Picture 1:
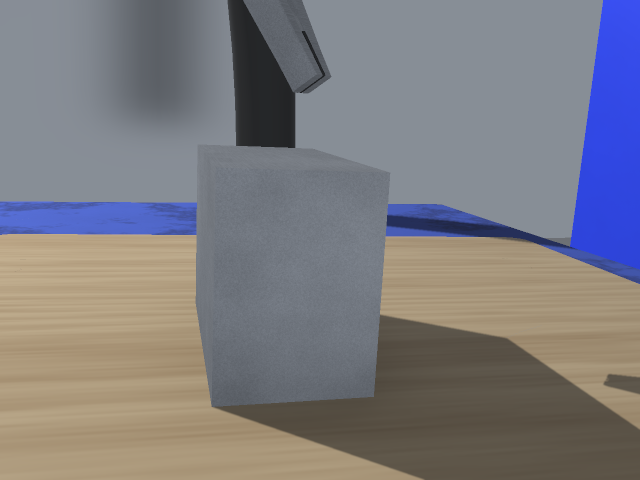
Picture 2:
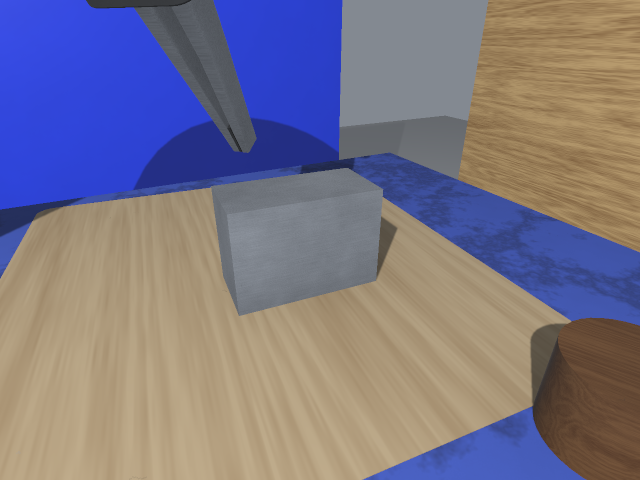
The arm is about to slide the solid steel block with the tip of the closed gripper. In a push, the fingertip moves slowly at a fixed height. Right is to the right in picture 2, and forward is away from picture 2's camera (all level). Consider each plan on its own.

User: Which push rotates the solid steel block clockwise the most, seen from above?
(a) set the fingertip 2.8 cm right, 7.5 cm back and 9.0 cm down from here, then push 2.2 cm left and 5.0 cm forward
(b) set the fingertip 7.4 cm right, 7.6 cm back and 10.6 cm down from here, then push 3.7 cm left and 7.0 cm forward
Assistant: (a)

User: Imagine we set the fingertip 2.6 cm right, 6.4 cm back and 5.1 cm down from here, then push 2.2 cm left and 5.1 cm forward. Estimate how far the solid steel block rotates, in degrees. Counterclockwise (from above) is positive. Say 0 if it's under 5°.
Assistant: -32

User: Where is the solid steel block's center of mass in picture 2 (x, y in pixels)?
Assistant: (297, 235)

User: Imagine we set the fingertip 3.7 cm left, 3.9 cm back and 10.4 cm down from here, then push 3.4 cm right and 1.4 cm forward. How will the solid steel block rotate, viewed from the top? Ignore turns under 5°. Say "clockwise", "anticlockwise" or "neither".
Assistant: neither

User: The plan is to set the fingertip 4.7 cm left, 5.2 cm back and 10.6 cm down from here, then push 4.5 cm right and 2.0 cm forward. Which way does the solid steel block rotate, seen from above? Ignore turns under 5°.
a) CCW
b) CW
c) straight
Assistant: c

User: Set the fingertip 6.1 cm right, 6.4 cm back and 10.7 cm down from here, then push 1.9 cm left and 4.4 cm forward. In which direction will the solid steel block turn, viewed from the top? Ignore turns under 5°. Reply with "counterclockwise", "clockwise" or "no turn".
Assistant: no turn

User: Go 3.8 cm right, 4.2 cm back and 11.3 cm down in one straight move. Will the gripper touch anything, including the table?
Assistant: Yes

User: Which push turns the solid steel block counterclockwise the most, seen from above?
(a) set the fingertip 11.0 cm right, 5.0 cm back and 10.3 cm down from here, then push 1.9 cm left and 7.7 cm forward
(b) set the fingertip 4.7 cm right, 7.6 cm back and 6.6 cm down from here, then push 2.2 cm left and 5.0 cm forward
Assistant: (a)

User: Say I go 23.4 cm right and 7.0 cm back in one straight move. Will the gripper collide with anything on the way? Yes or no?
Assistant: No

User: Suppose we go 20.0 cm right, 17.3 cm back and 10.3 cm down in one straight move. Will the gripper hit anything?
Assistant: Yes.
